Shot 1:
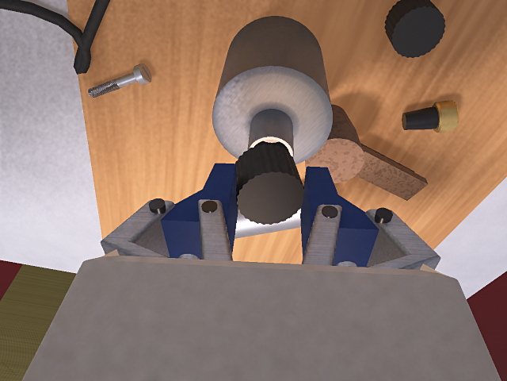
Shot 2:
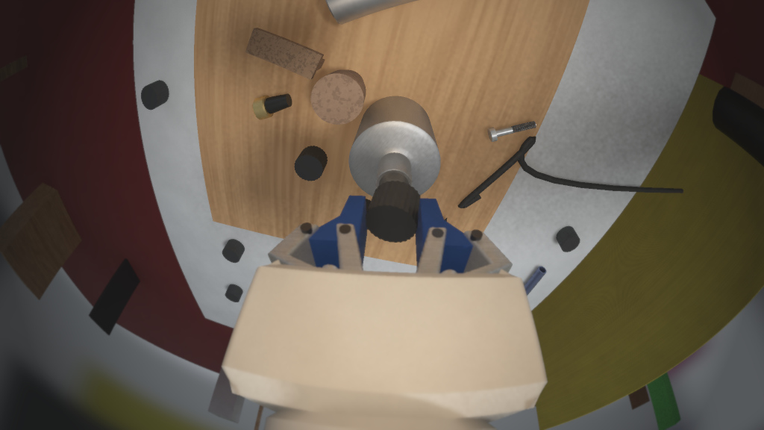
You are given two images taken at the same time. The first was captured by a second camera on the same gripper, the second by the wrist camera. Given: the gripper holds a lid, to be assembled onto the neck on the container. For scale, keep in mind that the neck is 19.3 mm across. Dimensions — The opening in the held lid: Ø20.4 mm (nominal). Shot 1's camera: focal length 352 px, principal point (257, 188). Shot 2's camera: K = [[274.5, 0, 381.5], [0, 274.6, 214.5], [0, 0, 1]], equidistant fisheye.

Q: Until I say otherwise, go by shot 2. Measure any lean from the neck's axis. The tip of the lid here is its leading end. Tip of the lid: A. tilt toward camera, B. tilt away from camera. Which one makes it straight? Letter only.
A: B

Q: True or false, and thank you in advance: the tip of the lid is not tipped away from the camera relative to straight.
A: True

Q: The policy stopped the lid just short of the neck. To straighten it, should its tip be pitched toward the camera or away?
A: Its tip should be pitched away from the camera.

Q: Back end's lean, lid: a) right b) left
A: b

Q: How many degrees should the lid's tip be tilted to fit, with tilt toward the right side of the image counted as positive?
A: -10°

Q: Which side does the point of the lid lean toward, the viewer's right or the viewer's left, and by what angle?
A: The viewer's right, 10°

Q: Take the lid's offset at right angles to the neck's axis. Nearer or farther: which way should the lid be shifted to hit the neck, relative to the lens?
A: Nearer

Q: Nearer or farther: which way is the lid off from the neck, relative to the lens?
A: Farther

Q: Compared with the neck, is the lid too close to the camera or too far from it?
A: Too far

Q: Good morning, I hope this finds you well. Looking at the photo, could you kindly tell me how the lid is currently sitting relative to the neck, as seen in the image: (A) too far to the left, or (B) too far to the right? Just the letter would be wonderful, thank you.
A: B

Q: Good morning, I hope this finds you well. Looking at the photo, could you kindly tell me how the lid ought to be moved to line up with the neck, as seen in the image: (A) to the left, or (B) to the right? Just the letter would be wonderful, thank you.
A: A

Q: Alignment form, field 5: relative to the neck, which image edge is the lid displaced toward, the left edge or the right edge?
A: Right edge
